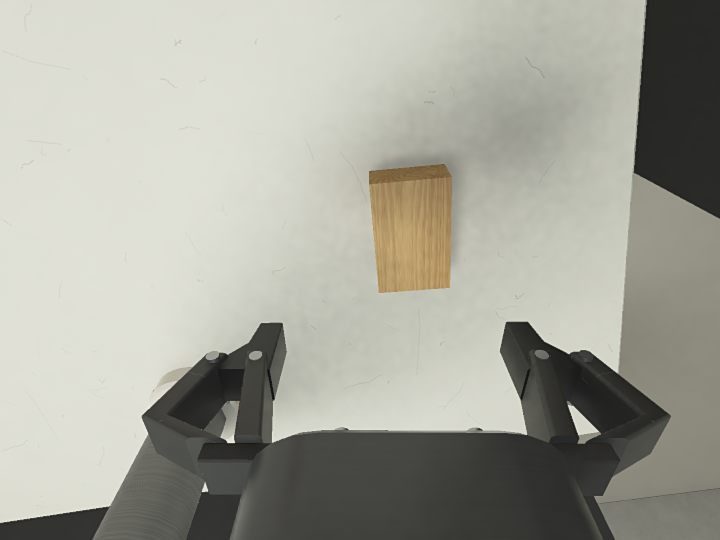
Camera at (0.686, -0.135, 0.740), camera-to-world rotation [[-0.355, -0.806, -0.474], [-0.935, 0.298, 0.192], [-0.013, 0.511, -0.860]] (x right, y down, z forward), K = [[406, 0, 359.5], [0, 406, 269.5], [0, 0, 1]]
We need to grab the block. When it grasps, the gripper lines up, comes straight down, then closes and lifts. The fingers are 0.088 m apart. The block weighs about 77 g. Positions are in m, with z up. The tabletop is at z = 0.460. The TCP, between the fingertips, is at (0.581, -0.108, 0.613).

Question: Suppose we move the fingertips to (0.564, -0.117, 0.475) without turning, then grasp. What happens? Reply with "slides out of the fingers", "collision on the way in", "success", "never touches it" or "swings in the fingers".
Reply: success

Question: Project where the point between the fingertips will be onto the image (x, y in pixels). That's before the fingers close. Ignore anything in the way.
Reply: (401, 225)

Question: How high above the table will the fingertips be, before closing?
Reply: 0.015 m
